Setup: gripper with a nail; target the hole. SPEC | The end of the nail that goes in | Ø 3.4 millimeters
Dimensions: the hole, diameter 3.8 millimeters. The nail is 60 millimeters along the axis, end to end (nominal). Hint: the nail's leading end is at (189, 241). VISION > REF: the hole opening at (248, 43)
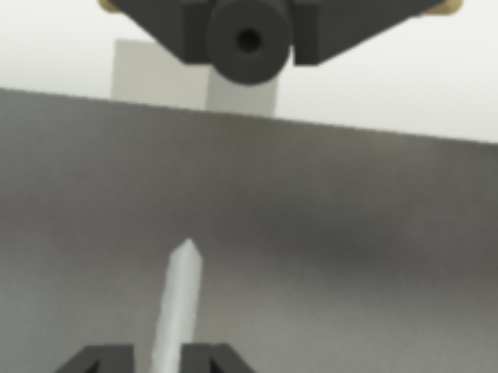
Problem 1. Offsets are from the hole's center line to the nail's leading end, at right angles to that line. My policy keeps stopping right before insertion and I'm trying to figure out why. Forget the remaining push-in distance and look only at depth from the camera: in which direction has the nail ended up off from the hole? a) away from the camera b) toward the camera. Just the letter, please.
a
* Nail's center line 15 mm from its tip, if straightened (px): (172, 306)
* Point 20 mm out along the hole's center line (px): (238, 83)
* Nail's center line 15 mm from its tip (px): (179, 306)
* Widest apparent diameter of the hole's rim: 24 px
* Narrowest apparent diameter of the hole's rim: 23 px
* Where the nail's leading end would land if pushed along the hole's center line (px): (238, 51)
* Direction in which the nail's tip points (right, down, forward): [0.03, -0.53, 0.85]
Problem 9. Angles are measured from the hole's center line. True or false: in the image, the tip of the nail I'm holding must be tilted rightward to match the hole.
True
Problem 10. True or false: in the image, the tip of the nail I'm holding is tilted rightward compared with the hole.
False
